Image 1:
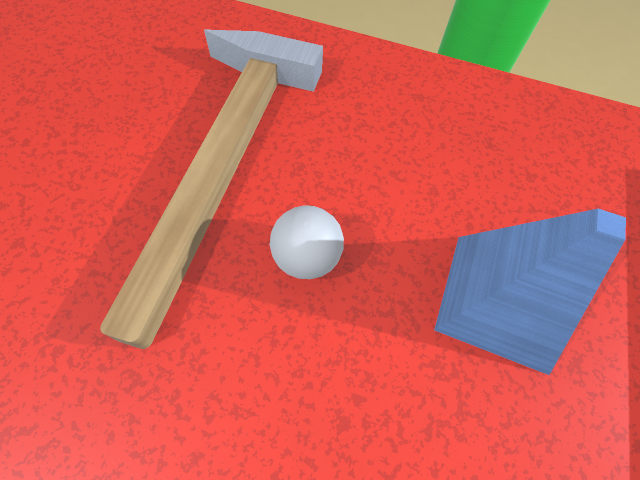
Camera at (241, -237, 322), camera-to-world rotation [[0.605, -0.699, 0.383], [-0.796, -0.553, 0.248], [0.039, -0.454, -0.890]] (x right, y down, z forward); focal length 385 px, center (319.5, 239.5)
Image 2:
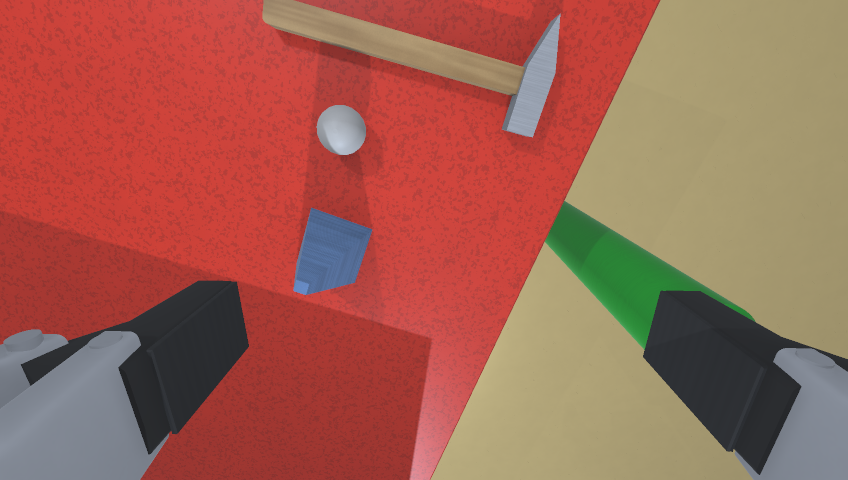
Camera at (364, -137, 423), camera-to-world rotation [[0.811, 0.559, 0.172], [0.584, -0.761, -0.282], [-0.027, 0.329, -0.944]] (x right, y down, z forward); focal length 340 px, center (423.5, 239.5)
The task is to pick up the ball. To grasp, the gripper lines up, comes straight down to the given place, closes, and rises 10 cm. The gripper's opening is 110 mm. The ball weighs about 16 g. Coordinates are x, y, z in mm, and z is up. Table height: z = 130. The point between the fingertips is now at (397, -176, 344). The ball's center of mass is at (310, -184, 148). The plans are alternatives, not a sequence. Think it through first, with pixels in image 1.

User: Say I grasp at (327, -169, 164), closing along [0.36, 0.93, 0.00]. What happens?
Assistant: Open fingertips: (253, 115) and (368, 276)
Their height above the table: 34 mm
Way in: clear.
The fingers overlap it by 3 mm from their tips.
They meet a corner or a slope.
That's too steep for friction to hold.
Answer: It slips out as the fingers close.

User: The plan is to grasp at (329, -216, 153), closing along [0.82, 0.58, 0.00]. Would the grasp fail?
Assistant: Open fingertips: (386, 363) and (377, 159)
Their height above the table: 23 mm
Way in: clear.
Between the pads: nothing. They close 9 mm to the side of it.
Answer: Yes
